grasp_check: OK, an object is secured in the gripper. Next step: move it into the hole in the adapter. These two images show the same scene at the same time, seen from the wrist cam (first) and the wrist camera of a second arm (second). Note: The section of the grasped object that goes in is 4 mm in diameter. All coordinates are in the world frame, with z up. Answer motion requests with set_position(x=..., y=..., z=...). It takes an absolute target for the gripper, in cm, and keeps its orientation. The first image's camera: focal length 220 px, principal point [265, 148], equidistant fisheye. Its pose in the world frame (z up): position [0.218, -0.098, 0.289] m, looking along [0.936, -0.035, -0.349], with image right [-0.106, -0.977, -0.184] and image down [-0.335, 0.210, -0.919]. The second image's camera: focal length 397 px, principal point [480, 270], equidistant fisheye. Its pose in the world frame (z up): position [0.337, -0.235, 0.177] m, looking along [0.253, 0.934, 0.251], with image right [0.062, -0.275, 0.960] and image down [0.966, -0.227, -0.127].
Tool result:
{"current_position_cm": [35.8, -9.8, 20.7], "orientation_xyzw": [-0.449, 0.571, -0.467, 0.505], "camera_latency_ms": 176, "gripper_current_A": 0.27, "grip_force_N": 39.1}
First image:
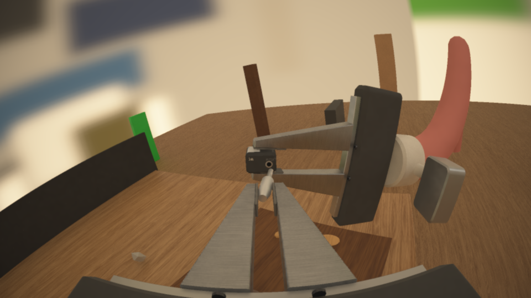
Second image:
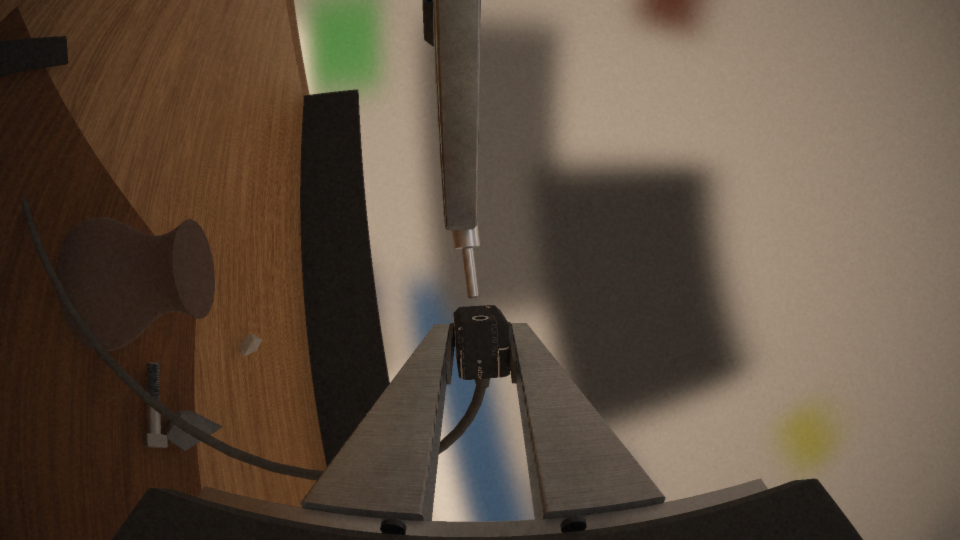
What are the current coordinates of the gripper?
[35.8, -9.8, 20.7]
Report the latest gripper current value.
0.27 A
